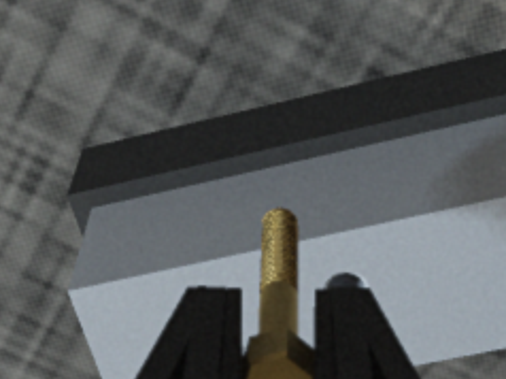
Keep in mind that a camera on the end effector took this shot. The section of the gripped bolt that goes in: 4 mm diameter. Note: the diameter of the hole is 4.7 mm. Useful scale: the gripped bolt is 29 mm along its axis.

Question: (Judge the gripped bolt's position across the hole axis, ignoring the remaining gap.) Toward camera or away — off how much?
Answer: 16 mm toward the camera.

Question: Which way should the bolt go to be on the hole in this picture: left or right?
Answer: right
